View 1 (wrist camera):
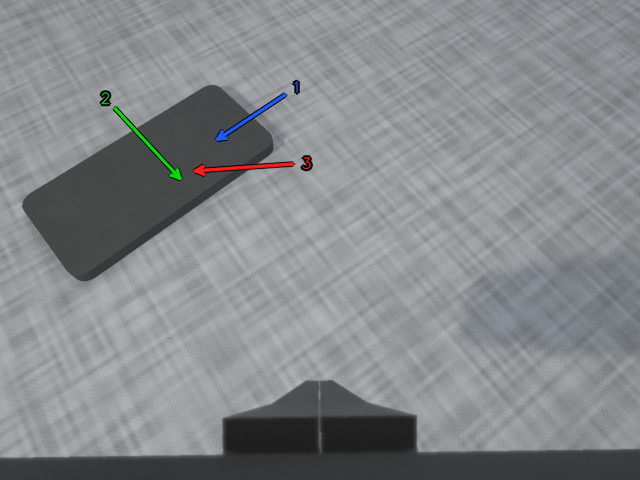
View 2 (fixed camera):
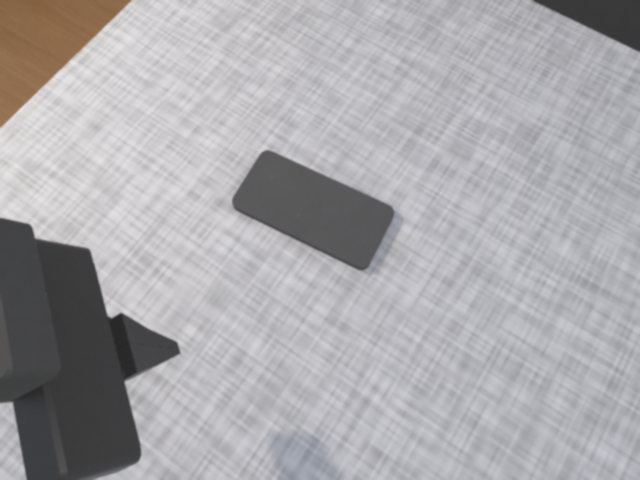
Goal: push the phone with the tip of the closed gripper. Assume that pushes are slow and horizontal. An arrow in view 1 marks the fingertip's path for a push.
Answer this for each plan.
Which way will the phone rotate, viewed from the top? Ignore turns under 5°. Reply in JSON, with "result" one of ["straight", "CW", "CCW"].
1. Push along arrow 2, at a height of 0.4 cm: {"result": "CW"}
